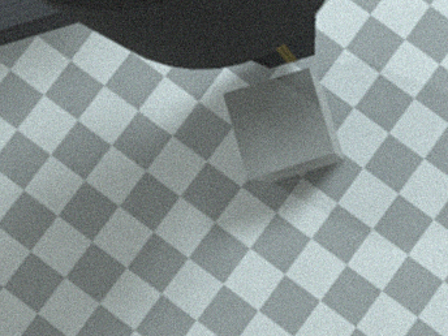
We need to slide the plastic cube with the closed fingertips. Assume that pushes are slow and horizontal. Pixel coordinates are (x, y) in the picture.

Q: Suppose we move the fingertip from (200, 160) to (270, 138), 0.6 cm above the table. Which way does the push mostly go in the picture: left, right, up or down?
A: right

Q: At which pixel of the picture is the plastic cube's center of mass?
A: (288, 129)

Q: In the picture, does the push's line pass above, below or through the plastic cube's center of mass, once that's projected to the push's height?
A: Through it

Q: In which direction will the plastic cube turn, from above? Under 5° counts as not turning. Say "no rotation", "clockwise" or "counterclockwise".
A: no rotation
